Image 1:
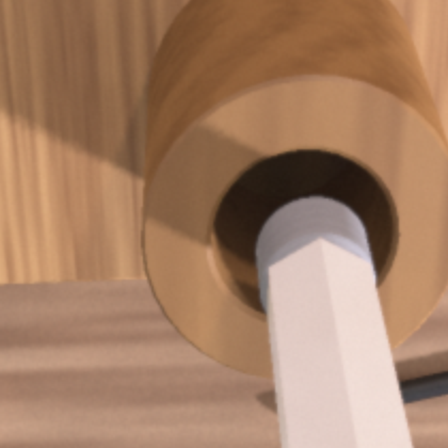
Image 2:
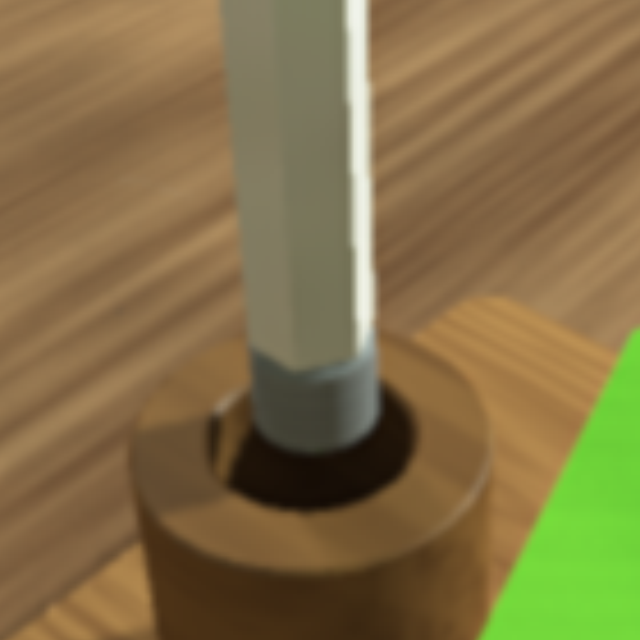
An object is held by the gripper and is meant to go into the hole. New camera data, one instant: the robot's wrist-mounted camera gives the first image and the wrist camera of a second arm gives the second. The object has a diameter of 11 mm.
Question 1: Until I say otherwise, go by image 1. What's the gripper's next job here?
It's lined up and straight, so guide it straight in.
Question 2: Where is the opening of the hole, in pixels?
(302, 240)
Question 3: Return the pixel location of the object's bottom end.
(310, 245)
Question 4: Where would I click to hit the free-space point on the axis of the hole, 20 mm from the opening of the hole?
(315, 338)
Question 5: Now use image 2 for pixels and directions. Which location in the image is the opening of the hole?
(312, 434)
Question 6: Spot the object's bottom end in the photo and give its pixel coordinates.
(316, 417)
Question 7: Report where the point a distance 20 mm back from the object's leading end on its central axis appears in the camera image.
(306, 234)
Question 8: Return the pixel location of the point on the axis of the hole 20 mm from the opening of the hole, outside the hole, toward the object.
(299, 254)
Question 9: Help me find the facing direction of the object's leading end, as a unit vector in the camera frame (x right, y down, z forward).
[-0.01, 0.81, 0.59]
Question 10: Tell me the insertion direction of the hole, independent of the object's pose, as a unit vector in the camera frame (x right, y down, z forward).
[-0.01, 0.80, 0.60]
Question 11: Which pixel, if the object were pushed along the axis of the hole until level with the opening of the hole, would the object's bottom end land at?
(316, 429)
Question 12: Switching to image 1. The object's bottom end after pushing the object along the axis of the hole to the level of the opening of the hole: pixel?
(309, 239)
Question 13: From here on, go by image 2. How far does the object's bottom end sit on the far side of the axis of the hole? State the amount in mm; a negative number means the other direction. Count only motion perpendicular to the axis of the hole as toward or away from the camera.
0.6
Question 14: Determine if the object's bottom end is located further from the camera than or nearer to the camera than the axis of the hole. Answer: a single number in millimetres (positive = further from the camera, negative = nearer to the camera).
0.6
